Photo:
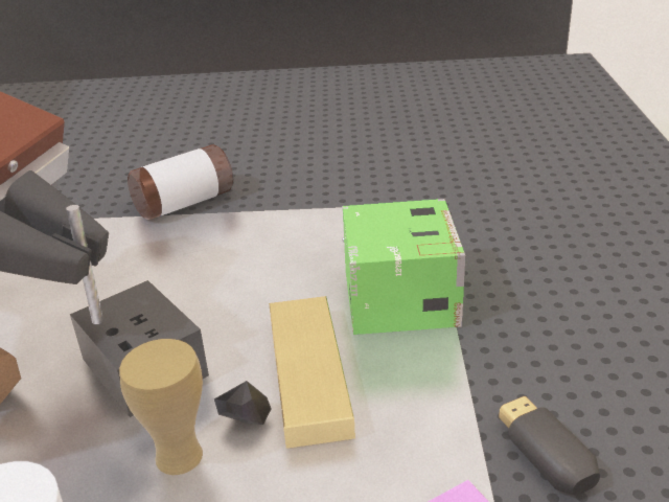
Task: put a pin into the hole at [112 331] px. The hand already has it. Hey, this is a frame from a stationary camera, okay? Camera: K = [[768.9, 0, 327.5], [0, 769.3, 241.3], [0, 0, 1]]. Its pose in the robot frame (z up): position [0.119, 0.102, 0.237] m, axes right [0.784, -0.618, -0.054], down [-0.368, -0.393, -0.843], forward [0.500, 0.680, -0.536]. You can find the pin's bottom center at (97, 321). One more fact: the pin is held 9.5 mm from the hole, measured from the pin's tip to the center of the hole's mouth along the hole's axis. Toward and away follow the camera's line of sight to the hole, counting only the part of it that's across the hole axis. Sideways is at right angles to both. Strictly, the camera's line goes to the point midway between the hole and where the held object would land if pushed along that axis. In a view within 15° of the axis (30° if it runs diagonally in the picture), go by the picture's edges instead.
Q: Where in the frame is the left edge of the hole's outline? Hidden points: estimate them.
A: (105, 333)
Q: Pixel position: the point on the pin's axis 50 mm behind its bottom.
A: (74, 218)
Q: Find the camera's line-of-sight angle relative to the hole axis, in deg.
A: 54 deg
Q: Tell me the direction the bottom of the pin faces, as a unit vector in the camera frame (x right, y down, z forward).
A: [0.04, 0.87, 0.50]
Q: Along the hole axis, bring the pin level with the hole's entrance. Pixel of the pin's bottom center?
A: (102, 338)
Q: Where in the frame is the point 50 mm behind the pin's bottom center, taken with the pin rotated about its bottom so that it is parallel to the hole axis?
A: (70, 221)
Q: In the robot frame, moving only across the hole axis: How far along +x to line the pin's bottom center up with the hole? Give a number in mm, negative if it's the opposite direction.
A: +5.1
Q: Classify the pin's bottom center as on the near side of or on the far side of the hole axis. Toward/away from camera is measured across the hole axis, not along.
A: Near side
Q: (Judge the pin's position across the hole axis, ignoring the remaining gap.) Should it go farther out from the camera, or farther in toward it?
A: Farther out from the camera, 2.5 mm.
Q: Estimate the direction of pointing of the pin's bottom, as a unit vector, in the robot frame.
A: [-0.04, -0.03, -1.00]
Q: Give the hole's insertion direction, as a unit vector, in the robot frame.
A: [0.00, 0.00, -1.00]
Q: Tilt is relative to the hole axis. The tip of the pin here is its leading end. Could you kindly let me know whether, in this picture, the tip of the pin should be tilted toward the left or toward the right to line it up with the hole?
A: The tip should be tilted toward the right.
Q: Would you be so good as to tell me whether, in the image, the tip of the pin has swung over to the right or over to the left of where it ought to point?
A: It has swung 2° over to the left.
